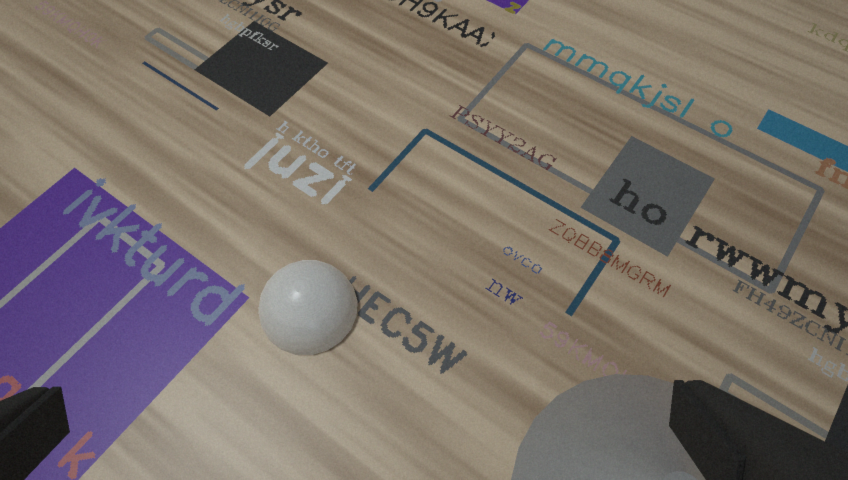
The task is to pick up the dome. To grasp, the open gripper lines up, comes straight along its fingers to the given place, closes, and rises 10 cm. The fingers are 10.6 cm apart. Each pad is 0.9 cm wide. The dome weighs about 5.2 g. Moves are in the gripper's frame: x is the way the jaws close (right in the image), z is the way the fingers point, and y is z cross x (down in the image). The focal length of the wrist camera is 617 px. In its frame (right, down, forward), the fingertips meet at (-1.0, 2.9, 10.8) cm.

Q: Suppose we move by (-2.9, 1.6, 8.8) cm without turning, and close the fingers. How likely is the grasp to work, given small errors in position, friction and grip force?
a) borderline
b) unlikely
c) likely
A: a
